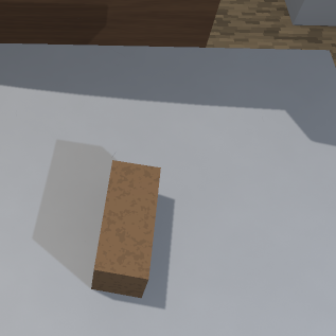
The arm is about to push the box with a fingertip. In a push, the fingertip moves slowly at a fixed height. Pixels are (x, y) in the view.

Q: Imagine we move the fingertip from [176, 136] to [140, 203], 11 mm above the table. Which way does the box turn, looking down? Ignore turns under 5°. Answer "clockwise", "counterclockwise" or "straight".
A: straight
